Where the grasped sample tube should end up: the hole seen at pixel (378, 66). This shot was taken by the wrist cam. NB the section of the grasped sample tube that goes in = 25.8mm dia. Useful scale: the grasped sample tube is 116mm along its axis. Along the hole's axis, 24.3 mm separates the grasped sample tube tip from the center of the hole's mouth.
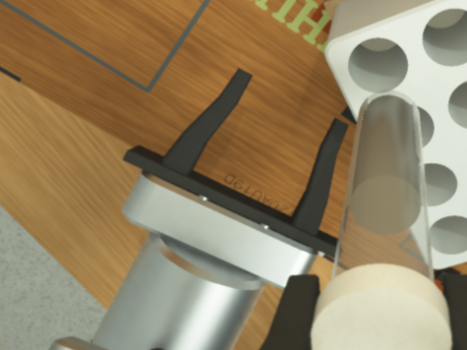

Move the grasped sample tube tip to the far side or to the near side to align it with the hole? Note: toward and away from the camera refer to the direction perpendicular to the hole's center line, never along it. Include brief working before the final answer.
Tip at [388, 117], hole at [378, 66]
Gap along the axis ≈ 24.3 mm
Pushed straight in, it lands at [388, 91]
Its miss has a component of 25.9 px to the far side
Scale that way ≈ 2.0 px/mm
Offset = 25.9 / 2.0 = 13.0 mm
Answer: near side
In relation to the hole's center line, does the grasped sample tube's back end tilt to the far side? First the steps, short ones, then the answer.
If it were straight, the grasped sample tube would be seen about 29° from end-on
It's seen about 25° from end-on
Its back end leans 29 - 25 = 4° to the near side, so its tip points to the far side
Answer: no
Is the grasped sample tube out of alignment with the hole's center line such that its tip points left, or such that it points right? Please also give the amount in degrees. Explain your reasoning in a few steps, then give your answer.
Tip at [388, 117]
50 mm back along its center line: [386, 181]
If it were straight, that would be at [390, 189]
The difference has a component of 4.1 px left
At about 2.99 px/mm, that's 4.1 / 2.99 = 1.4 mm
Its back end leans asin(1.4 / 50) = 2° that way, so its tip points right
Answer: 2 degrees right
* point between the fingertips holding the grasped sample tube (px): [381, 290]
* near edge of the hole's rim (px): [377, 37]
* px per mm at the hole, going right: 2.2
